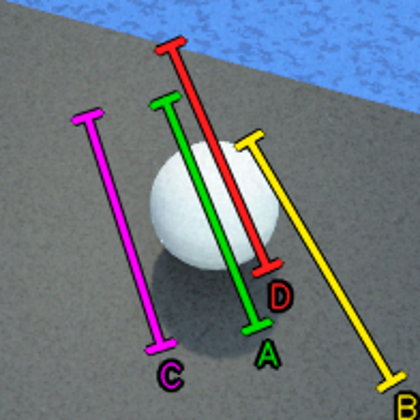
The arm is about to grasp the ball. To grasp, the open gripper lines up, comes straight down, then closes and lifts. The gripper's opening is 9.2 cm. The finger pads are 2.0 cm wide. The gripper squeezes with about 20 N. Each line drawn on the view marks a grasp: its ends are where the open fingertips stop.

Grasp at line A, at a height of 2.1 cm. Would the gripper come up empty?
No.
